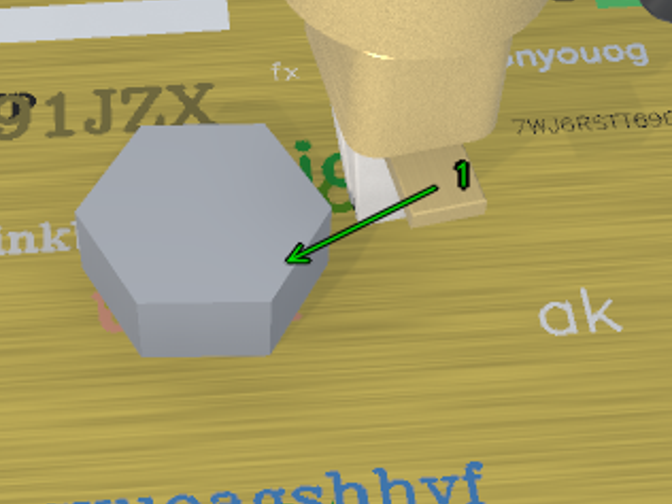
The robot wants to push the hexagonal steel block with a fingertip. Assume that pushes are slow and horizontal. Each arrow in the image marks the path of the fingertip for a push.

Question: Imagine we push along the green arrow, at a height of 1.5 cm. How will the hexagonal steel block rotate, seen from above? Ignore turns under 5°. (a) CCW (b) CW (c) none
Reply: b
